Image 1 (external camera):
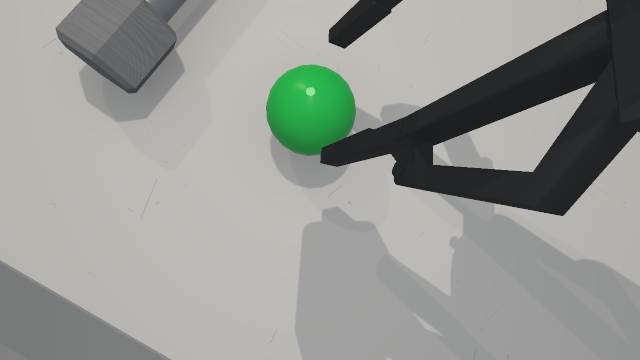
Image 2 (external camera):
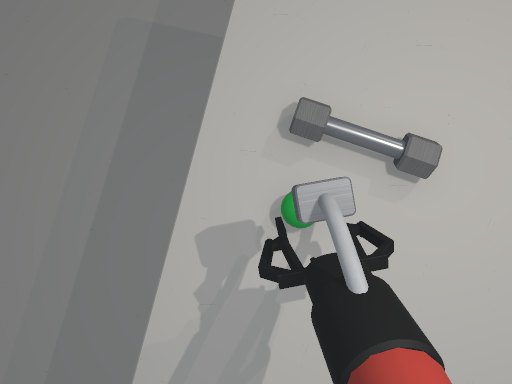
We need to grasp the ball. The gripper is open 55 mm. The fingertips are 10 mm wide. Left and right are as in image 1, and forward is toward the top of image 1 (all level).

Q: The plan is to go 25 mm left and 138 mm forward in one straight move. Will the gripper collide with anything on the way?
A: Yes
